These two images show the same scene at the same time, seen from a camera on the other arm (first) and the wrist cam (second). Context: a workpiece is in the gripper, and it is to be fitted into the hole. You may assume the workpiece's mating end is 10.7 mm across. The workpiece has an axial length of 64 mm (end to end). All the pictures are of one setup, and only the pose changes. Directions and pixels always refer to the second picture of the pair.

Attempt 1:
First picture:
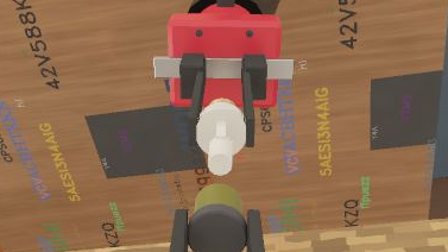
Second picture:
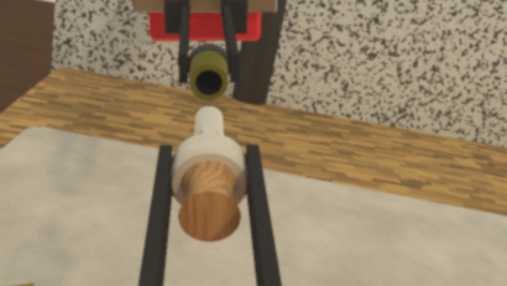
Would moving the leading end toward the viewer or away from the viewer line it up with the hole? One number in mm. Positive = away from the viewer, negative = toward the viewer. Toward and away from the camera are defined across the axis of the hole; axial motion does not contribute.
0.0

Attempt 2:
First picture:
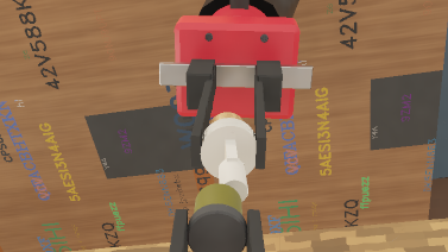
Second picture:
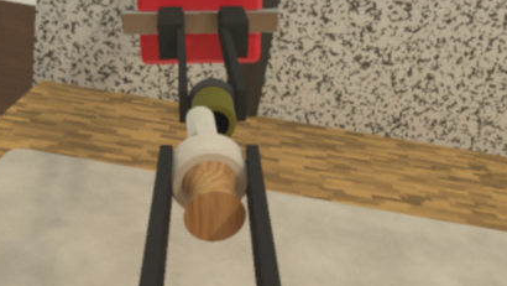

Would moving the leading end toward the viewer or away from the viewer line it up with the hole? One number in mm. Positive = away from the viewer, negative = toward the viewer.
4.2

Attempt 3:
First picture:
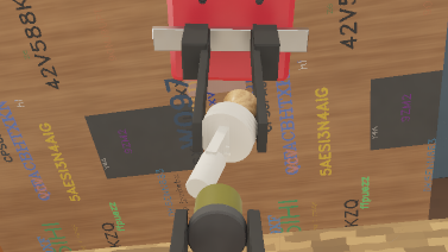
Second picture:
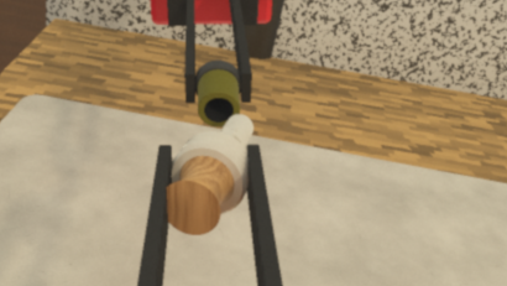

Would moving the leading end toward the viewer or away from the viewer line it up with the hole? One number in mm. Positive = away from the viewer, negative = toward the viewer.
-0.5
